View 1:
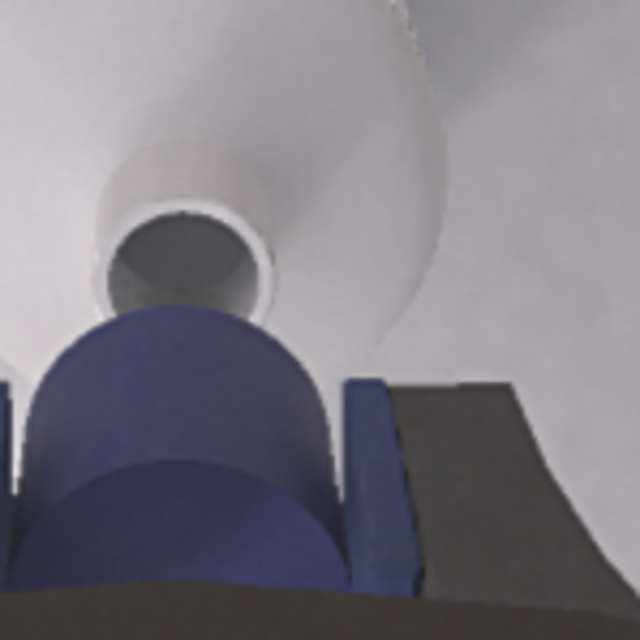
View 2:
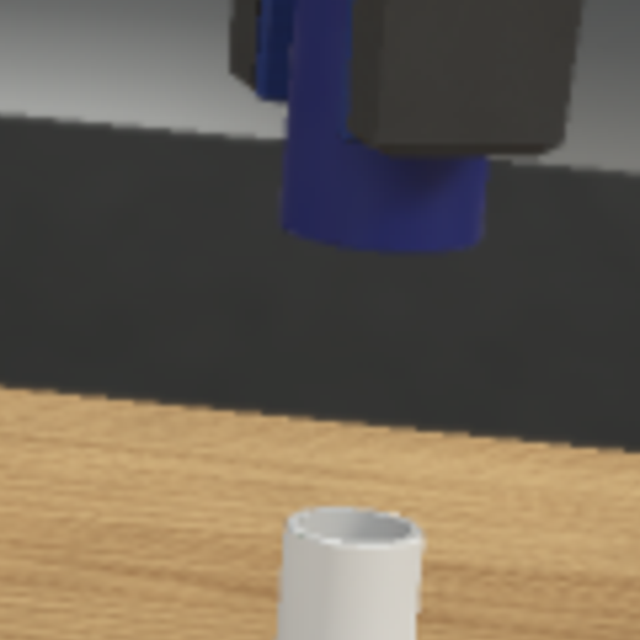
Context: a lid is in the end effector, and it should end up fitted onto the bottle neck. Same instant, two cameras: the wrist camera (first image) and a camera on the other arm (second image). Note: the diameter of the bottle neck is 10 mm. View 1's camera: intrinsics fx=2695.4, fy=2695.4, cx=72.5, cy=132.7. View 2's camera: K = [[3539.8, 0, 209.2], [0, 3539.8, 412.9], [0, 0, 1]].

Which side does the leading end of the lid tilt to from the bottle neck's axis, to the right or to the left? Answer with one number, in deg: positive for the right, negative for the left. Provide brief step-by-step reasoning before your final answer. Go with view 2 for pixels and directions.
Leading end at [379, 233]
10 mm back along its center line: [391, 91]
If it were straight, that would be at [391, 91]
The difference has a component of 0.0 px to the left
At about 14.47 px/mm, that's 0.0 / 14.47 = 0.0 mm
Its tail end leans asin(0.0 / 10) = 0° that way
Answer: 0
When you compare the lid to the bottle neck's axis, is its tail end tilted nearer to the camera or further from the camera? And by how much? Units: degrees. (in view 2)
0°
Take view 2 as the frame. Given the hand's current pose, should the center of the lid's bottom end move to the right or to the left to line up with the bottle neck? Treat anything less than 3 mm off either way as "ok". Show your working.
Leading end at [379, 233], bottle neck at [354, 525]
Gap along the axis ≈ 21.4 mm
Pushed straight on, it lands at [355, 527]
Its miss has a component of 1.3 px to the right
Scale that way ≈ 14.02 px/mm
Offset = 1.3 / 14.02 = 0.1 mm
Answer: ok
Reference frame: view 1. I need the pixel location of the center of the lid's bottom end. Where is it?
[176, 445]
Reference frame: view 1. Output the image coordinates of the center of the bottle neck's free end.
[183, 283]
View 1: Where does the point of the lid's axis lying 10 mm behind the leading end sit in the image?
[177, 542]
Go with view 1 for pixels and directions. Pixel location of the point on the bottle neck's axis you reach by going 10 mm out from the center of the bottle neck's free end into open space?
[184, 353]
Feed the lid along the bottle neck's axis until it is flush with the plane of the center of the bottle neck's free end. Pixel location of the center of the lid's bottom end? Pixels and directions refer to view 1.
[175, 281]
